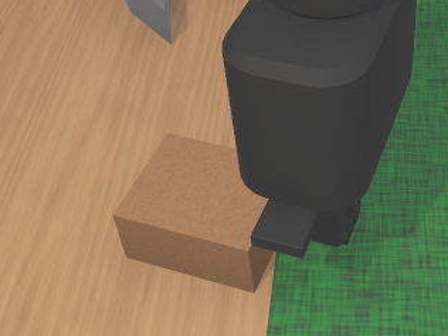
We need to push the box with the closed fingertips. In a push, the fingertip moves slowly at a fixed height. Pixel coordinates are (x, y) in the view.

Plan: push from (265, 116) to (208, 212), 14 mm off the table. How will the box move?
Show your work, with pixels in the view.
In the view, it goes mostly down.
The center of mass is at (209, 209).
The push's line passes through the center of mass.
Pushing down, through the center of mass, slides it with almost no turn.
Answer: It slides along with almost no turn.
